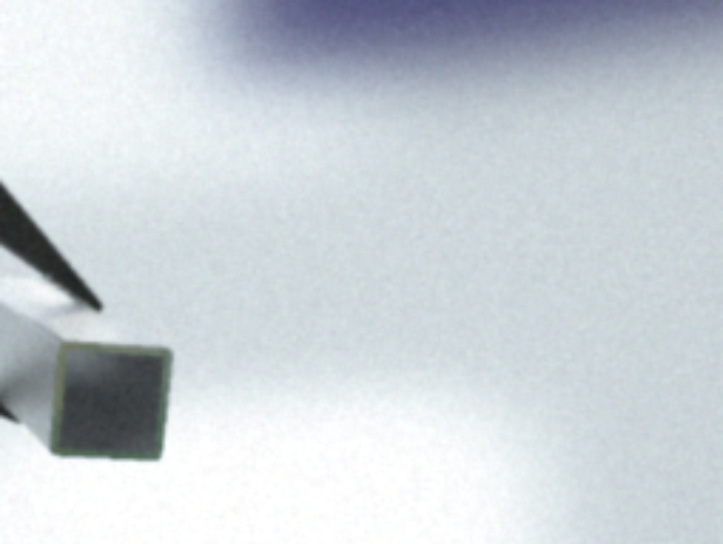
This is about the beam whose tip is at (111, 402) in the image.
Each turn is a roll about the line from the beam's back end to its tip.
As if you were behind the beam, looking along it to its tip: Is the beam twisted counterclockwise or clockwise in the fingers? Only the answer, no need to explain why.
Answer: clockwise

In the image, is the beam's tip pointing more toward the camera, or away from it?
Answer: toward
